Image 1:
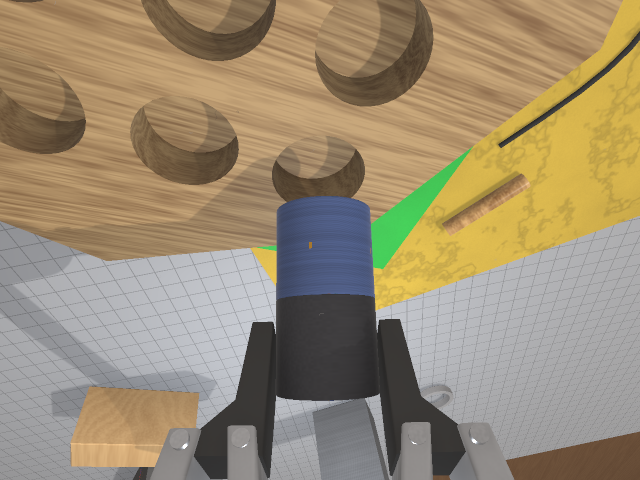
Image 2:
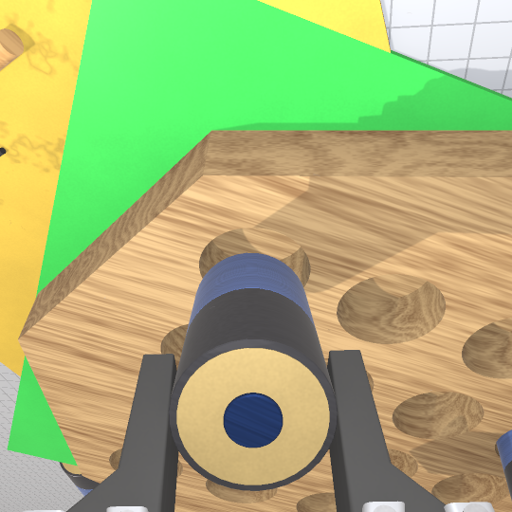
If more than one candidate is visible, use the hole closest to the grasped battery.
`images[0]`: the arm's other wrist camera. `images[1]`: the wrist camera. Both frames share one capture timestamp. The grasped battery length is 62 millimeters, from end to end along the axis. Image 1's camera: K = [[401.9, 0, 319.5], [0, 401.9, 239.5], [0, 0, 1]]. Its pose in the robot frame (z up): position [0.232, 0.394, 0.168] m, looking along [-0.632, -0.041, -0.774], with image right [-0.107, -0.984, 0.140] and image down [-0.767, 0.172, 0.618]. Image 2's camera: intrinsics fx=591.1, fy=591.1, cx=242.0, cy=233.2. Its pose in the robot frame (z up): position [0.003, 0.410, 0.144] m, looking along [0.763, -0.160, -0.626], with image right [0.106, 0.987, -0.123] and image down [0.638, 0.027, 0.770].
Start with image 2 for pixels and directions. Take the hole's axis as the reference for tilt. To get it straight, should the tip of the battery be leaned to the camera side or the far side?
Lean it 28° to the camera side.
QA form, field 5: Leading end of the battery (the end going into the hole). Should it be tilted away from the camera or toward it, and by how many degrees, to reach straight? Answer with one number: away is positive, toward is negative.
-28°
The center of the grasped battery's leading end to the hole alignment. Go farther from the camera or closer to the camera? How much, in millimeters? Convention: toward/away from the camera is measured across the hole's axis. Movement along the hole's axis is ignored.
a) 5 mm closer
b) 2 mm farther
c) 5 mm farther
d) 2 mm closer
b
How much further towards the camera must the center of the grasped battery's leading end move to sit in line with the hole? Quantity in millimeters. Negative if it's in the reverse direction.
-2
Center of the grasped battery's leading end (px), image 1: (323, 211)
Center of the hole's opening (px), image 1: (318, 176)
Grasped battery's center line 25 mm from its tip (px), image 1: (325, 281)
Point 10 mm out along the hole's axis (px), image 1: (321, 193)
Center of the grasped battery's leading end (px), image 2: (250, 306)
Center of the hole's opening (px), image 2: (254, 269)
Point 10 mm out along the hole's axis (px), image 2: (252, 292)
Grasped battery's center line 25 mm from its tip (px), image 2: (251, 341)
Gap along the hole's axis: 17 mm
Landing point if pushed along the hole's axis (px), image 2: (254, 264)
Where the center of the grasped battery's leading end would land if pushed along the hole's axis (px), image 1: (319, 180)
